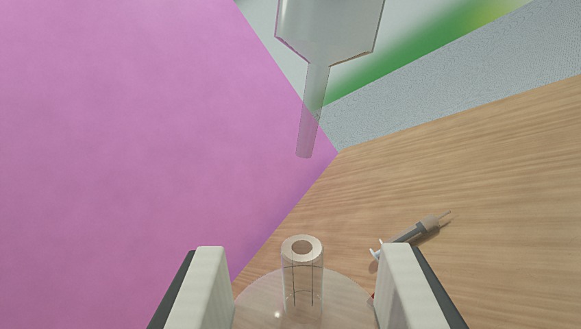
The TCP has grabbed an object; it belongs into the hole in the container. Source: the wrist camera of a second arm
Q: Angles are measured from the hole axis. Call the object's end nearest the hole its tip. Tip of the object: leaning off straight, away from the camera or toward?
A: Toward
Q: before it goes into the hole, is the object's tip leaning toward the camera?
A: yes
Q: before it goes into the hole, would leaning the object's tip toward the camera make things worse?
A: yes
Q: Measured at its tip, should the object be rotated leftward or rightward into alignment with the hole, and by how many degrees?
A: Rightward, 10.6°
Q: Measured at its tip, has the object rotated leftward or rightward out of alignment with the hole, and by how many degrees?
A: Leftward, 10.6°
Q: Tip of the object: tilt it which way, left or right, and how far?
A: 10.6° to the right
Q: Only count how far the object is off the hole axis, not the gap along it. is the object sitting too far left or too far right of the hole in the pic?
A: too far right
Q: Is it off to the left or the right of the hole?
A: right
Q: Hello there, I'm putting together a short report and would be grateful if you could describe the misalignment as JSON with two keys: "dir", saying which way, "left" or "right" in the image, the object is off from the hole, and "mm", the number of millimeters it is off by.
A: {"dir": "right", "mm": 0.6}
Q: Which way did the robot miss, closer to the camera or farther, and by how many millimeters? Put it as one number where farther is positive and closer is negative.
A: +4.7 mm
